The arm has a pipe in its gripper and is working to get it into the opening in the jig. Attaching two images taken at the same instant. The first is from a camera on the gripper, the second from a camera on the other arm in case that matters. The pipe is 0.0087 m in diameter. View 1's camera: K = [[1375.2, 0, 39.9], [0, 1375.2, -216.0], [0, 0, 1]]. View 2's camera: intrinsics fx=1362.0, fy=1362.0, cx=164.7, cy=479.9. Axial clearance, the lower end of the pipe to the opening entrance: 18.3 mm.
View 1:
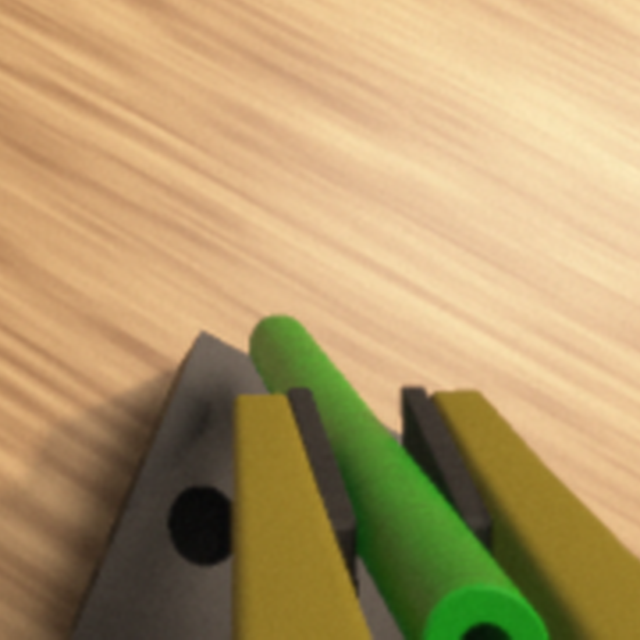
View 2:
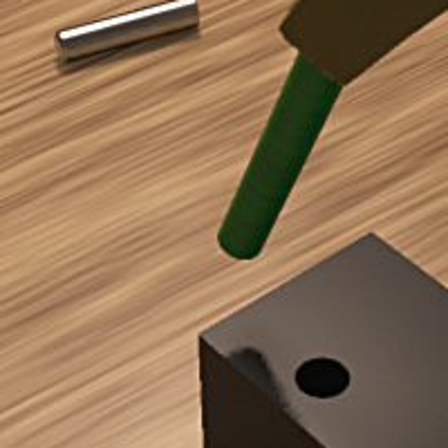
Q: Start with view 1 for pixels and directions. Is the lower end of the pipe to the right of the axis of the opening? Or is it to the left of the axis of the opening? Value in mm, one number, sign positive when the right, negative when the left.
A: +9.8
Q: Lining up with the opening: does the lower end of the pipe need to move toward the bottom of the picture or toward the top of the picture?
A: Down
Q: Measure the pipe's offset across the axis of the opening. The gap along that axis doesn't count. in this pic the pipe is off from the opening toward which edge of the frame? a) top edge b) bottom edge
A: a
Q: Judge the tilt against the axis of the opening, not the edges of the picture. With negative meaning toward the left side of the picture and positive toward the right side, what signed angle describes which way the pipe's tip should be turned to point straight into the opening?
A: -2°
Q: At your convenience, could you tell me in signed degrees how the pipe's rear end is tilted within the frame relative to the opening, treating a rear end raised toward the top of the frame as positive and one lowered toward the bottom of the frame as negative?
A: -20°
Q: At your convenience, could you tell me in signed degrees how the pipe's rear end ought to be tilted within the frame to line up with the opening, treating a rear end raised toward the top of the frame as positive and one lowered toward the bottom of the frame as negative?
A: +20°
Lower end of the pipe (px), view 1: (280, 347)
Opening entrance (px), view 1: (203, 525)
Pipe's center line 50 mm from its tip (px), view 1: (348, 449)
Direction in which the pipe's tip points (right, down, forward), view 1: [0.03, 0.19, 0.98]
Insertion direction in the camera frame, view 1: [-0.01, 0.51, 0.86]
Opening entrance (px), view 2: (322, 377)
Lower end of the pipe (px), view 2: (240, 240)
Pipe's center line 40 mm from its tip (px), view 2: (312, 88)
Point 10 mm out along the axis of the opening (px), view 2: (324, 339)
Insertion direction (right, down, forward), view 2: [0.05, 0.62, 0.78]
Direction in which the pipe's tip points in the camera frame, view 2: [-0.24, 0.45, 0.86]
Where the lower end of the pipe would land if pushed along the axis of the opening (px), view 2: (240, 312)
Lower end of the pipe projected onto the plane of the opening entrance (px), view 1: (260, 366)
